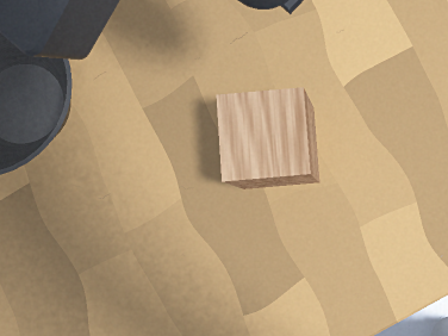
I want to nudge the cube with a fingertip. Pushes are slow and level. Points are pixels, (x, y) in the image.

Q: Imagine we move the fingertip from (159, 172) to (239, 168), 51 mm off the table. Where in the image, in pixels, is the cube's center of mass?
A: (271, 141)

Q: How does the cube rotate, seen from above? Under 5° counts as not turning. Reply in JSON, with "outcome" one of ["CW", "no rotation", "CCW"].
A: {"outcome": "CCW"}
